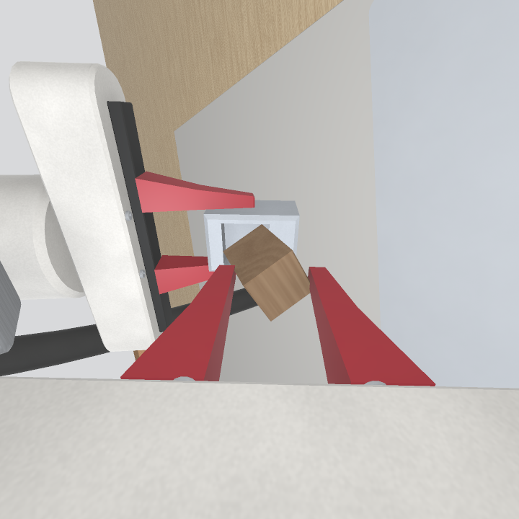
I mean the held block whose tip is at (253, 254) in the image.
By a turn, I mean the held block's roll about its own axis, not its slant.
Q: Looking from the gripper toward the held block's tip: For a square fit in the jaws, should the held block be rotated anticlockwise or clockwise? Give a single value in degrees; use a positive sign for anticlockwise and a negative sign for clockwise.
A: -30.8
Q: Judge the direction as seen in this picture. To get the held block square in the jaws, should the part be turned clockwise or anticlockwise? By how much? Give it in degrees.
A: Clockwise, 30.8°
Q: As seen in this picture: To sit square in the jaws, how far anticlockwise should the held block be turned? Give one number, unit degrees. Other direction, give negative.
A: -30.8
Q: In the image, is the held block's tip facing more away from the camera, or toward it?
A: Away
